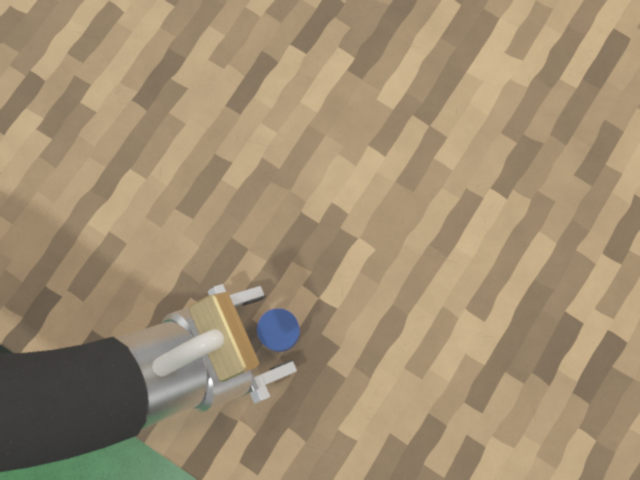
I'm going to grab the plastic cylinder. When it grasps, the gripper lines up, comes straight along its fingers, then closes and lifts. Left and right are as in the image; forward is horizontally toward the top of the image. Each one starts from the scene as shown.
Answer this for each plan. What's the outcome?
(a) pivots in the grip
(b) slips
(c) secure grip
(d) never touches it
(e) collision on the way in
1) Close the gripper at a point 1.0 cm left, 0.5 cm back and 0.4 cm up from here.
b
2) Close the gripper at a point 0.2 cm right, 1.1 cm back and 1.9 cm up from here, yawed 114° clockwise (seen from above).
d
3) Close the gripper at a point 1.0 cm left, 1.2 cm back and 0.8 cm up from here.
b
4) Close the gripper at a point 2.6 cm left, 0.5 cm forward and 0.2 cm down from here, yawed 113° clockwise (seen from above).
e
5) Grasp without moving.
c
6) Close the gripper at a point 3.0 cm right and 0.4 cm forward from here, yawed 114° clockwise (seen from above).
e
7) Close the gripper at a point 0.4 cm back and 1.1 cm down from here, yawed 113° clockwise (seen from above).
c
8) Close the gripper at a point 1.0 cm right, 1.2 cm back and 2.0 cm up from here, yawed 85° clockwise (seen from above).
d
